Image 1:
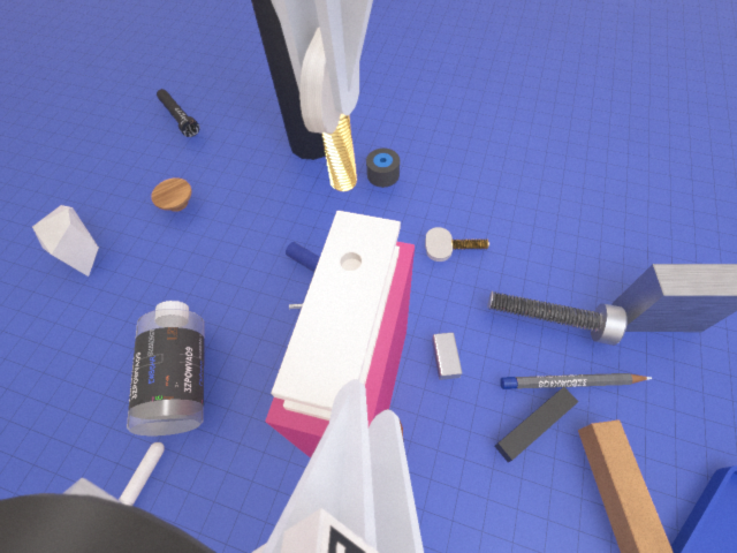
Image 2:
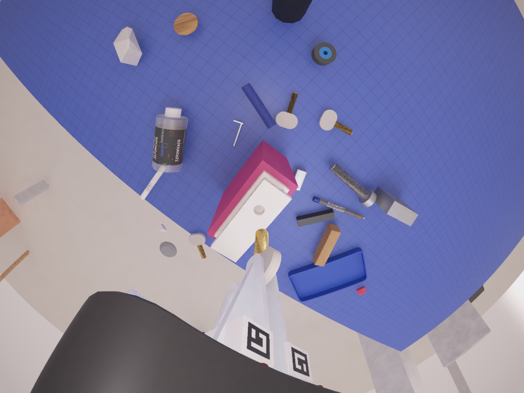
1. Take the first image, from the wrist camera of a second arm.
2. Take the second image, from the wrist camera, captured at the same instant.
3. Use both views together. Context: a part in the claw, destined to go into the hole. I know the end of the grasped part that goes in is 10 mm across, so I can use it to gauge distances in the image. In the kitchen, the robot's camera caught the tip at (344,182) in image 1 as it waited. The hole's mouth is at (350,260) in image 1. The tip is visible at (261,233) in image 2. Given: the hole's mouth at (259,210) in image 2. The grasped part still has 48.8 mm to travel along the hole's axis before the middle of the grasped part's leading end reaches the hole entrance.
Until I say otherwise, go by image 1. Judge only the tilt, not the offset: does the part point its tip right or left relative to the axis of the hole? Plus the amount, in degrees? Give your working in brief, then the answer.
Tip at (344,182)
30 mm back along its center line: (334,117)
If it were straight, that would be at (335,118)
The difference has a component of 1.2 px left
At about 3.11 px/mm, that's 1.2 / 3.11 = 0.4 mm
Its rear end leans asin(0.4 / 30) = 1° that way, so its tip points right
Answer: Right, 1°
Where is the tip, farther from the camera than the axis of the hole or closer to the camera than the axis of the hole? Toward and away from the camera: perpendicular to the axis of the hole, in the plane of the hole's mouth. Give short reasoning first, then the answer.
Image 1: tip at (344,182), hole at (350,260)
Image 2: tip at (261,233), hole at (259,210)
Let g be the gap along the axis, d the offset away from image 1's camera, and s the offset to the right in image 1
s ≈ 1.8 mm
In image 1 it looks 30.1 mm out along the axis: 0.53 g + 0.85 d - 0.01 s = 30.1
In image 2 it looks 17.9 mm out along the axis: 0.45 g - 0.87 d + 0.2 s = 17.9
Solving: g = 48.7 mm, d = 5.0 mm
Answer: Farther
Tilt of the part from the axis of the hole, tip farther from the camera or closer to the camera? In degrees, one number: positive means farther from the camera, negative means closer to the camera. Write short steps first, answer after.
Tip at (344,182)
30 mm back along its center line: (334,117)
If it were straight, that would be at (335,118)
The difference has a component of 0.5 px farther from the camera
At about 2.12 px/mm, that's 0.5 / 2.12 = 0.2 mm
Its rear end leans asin(0.2 / 30) = 0° that way
Answer: 0
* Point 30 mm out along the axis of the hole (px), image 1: (345,222)
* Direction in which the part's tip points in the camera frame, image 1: [0.05, 0.50, 0.86]
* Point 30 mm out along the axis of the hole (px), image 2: (258,226)
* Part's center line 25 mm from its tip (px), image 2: (261,253)
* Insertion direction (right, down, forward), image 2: [0.00, -0.39, 0.92]
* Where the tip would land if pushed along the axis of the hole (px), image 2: (262,206)
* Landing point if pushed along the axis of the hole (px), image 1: (353,251)
